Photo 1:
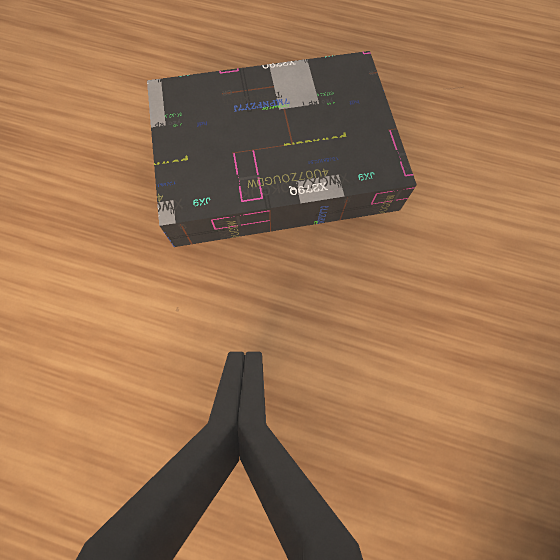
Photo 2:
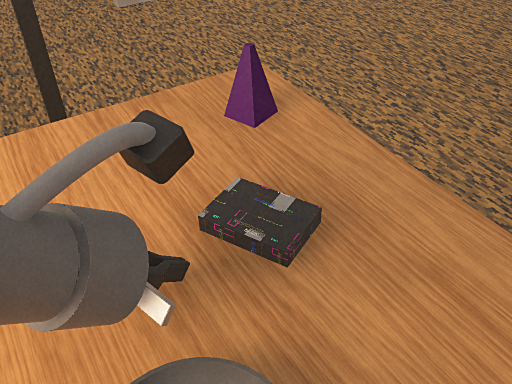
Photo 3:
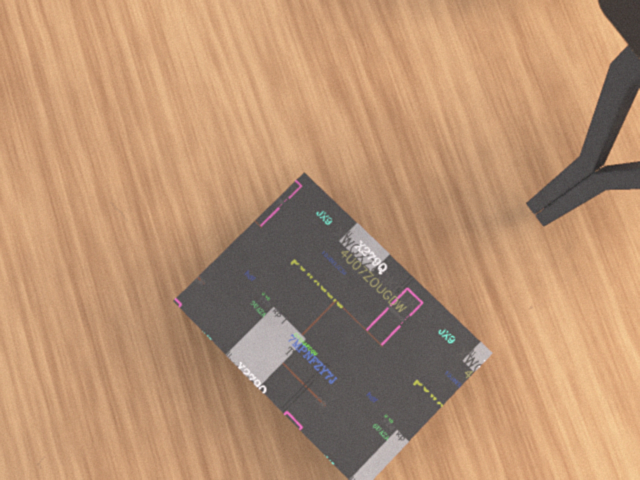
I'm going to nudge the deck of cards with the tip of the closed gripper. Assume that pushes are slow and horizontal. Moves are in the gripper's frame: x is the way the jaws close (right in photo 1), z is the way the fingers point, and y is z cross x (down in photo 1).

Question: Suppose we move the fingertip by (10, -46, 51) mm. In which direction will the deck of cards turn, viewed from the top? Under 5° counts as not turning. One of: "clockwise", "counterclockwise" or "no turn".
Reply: no turn

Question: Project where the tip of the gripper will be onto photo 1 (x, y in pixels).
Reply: (278, 183)
